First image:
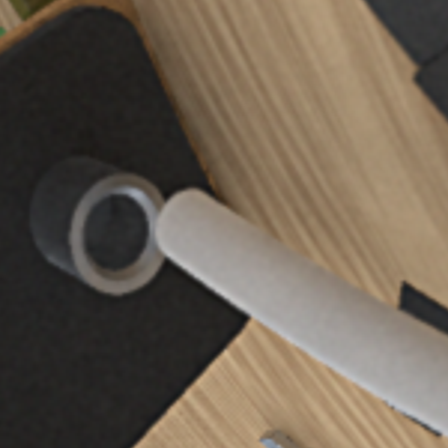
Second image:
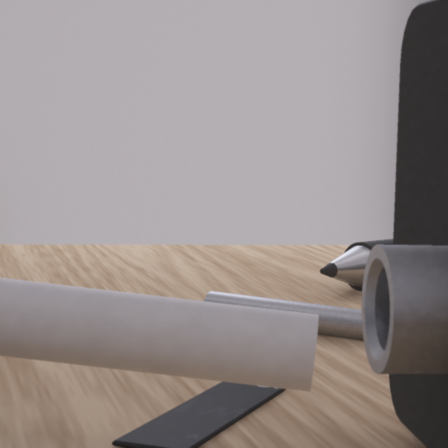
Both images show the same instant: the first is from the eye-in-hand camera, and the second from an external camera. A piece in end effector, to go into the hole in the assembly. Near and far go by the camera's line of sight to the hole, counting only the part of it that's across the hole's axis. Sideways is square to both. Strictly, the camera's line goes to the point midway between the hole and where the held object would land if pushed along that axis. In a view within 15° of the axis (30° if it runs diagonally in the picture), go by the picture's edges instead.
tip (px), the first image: [184, 223]
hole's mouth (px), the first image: [122, 234]
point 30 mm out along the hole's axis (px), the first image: [228, 282]
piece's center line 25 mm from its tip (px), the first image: [284, 290]
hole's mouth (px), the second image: [376, 308]
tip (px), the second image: [314, 352]
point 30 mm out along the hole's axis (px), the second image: [196, 307]
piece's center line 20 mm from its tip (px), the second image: [193, 338]
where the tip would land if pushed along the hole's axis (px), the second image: [374, 352]
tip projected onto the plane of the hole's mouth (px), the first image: [151, 210]
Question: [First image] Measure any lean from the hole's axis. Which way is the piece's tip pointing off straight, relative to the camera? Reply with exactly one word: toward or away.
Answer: toward
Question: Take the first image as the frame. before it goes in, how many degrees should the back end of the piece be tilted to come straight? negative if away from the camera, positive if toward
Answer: +6.7°
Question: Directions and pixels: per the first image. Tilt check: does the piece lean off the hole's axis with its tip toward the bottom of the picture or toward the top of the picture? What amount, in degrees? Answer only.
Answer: 9.6° up
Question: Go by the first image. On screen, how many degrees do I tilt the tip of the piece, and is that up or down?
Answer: 9.6°, down
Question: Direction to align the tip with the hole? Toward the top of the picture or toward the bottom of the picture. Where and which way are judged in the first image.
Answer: down
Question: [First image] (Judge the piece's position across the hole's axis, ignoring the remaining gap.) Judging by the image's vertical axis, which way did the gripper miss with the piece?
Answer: Up
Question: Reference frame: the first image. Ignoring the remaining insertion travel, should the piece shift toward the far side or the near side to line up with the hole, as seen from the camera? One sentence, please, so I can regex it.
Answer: It should shift toward the near side.
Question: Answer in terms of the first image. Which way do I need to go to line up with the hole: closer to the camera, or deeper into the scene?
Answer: Closer to the camera.
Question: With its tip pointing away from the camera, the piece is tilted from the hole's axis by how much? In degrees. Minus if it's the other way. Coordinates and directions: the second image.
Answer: -9.8
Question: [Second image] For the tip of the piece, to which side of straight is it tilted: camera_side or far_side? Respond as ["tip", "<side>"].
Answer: ["tip", "camera_side"]
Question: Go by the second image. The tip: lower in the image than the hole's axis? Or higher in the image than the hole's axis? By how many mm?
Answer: 7 mm lower
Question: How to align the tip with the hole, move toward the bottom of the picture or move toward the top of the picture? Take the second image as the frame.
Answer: up
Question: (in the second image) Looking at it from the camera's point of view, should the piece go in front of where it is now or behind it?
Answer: front
